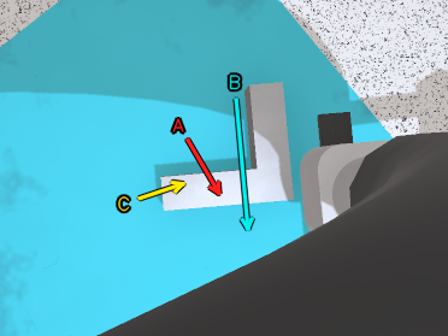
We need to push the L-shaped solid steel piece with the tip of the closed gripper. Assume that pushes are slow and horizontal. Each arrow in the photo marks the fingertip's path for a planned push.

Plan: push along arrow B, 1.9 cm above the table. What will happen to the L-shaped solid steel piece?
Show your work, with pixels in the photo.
The push goes from (236, 99) to (247, 228).
In the photo, it goes mostly down.
The center of mass is at (241, 163).
The push's line passes through the center of mass.
Pushing down, through the center of mass, slides it with almost no turn.
Answer: It slides along with almost no turn.
